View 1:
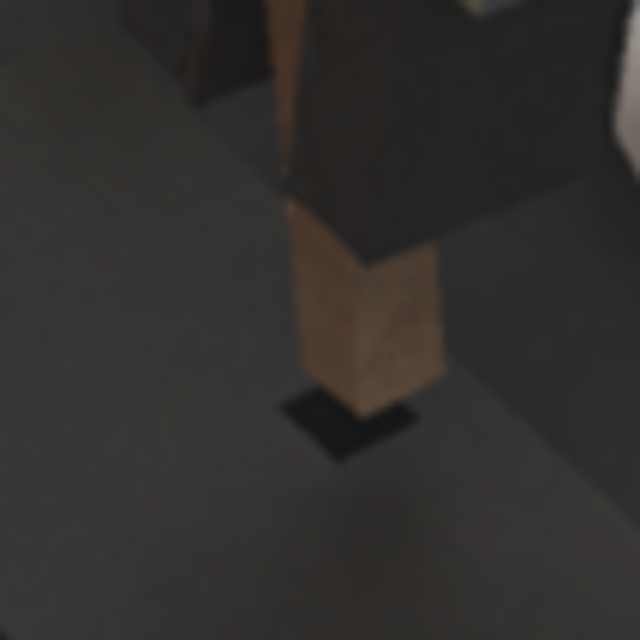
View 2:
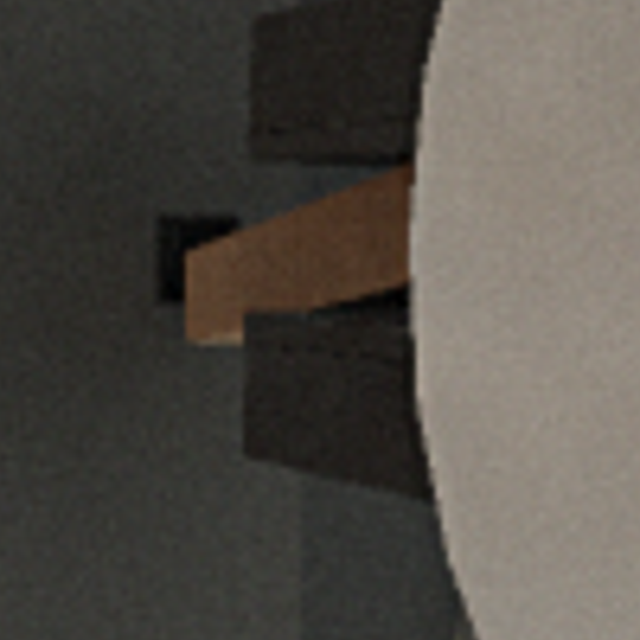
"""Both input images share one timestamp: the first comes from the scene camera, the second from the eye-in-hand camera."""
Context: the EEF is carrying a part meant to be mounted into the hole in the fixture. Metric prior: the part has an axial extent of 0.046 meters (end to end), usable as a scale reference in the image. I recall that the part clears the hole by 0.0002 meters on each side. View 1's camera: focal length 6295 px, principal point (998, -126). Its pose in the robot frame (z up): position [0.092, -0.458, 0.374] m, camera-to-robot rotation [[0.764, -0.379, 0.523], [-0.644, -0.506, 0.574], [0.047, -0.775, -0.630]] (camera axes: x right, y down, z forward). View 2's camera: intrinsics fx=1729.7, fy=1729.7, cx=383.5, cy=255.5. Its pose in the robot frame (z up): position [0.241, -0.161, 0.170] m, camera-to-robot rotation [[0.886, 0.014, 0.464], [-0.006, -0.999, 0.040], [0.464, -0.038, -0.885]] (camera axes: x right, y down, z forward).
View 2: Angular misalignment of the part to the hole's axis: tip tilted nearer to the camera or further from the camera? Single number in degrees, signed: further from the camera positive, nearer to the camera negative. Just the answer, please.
-1
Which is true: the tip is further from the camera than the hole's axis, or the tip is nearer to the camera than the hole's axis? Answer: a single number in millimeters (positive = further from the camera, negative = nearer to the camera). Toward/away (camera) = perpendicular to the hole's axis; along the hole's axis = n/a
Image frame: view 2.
0
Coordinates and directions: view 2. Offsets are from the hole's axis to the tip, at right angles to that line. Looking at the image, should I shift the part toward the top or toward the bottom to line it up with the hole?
Shift it toward the top of the image.
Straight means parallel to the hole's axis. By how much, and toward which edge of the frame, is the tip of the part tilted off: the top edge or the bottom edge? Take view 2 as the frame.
6° toward the bottom edge
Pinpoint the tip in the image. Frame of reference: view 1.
(374, 371)
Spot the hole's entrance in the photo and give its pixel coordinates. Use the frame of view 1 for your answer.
(349, 413)
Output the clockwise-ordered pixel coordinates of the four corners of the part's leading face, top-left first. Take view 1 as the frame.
(303, 368), (386, 327), (445, 374), (362, 416)
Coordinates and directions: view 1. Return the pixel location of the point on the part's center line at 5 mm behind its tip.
(369, 322)
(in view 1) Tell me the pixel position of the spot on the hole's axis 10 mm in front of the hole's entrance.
(347, 322)
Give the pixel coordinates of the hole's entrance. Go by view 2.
(198, 259)
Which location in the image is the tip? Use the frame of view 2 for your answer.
(227, 299)
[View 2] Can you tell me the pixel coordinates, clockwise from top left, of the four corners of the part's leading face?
(183, 254), (265, 255), (270, 342), (187, 343)
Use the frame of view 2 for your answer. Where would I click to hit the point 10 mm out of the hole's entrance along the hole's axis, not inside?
(239, 255)
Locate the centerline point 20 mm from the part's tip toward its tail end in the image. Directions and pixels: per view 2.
(323, 268)
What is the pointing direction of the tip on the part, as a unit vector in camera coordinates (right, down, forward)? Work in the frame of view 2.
[-0.47, 0.15, 0.87]
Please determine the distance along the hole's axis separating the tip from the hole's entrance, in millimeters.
8
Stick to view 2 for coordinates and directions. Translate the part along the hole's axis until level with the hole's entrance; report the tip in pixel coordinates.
(196, 300)
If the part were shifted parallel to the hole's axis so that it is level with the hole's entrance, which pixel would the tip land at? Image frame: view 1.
(376, 440)
